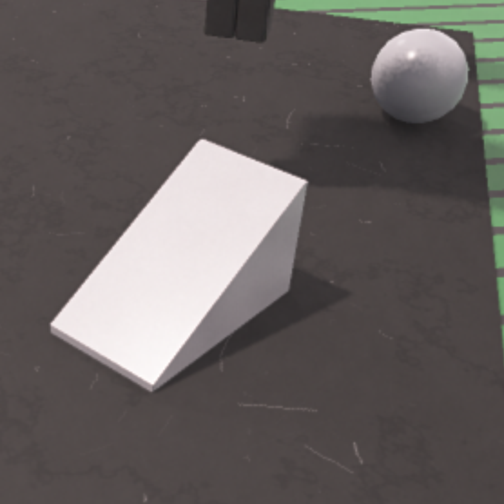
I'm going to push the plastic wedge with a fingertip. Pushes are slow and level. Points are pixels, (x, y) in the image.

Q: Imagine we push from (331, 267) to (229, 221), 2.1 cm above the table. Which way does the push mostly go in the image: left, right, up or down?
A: left

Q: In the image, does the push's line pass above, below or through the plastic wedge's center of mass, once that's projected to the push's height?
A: Above it

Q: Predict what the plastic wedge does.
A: It slides, and turns counterclockwise by about 35° (seen from above).
